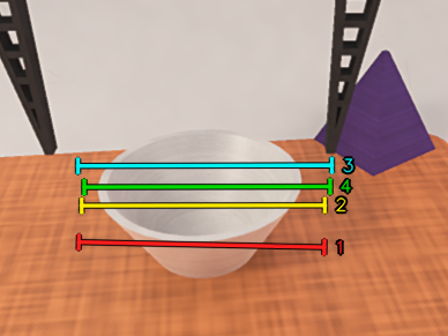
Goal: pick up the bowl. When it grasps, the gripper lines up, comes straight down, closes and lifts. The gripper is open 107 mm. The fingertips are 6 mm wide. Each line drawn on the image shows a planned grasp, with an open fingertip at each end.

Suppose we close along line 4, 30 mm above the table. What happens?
It's held firmly, and lifts cleanly.
